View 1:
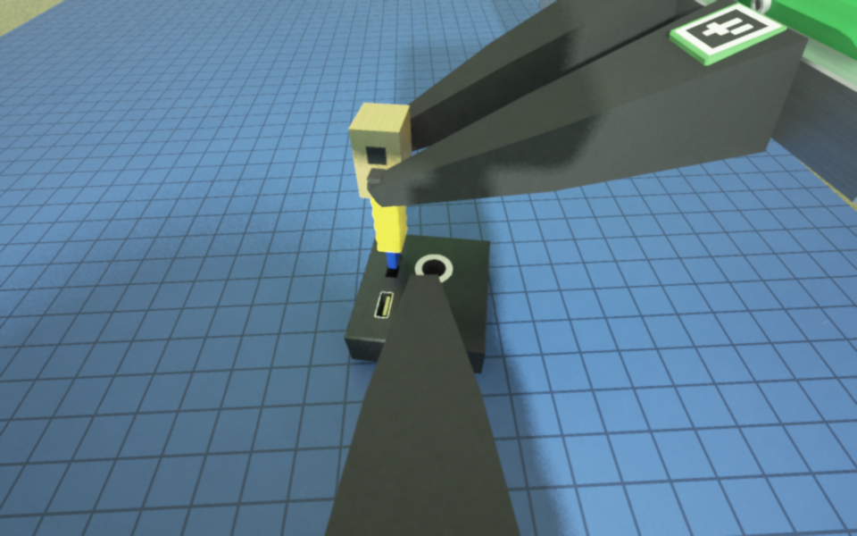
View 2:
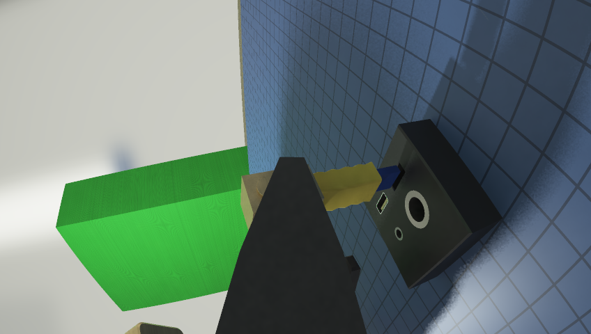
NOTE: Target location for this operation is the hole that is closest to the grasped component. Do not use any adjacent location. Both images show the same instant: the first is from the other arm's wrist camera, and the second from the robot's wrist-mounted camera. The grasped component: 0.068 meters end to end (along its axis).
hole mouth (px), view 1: [394, 264]
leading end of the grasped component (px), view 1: [395, 259]
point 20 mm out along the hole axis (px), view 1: [389, 234]
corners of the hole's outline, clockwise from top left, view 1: [391, 253], [402, 254], [397, 277], [385, 276]
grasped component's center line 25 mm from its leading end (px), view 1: [390, 216]
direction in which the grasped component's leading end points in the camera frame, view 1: [0.01, 0.68, 0.73]
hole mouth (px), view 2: [396, 176]
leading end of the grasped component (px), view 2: [393, 176]
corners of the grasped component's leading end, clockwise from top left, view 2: [396, 165], [400, 171], [390, 187], [387, 181]
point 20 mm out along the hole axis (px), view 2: [359, 186]
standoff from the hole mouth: 3 mm
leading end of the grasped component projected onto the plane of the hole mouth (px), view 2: [398, 175]
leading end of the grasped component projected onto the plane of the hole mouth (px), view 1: [395, 262]
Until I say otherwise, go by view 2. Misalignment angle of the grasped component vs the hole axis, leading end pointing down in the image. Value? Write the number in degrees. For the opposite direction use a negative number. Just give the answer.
1.4
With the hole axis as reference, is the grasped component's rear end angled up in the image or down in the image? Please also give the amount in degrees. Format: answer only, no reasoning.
1.4° up
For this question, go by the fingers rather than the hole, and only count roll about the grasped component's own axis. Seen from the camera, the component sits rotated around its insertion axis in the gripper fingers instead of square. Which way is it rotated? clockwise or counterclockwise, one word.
clockwise
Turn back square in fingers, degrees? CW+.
-14.9°
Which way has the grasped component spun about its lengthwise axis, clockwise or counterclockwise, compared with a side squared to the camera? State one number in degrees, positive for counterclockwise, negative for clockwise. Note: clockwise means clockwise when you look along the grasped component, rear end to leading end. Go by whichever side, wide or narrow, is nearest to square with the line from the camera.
31.2
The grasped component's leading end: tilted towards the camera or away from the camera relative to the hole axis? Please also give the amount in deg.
3.2° away
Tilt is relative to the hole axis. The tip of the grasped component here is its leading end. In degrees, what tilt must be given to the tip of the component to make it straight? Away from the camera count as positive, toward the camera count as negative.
-3.2°
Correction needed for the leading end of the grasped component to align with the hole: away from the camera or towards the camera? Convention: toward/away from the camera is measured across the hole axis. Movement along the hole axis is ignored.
away
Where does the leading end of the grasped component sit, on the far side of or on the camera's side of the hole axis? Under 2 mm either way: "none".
none
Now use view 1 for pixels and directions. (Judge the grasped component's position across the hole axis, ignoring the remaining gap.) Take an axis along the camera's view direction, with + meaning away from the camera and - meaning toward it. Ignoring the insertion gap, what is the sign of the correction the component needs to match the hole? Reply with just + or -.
-
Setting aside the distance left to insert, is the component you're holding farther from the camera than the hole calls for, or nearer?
Farther
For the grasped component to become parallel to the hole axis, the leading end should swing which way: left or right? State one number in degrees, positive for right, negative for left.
1.4
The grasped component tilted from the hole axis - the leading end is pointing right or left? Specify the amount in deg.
1.4° left
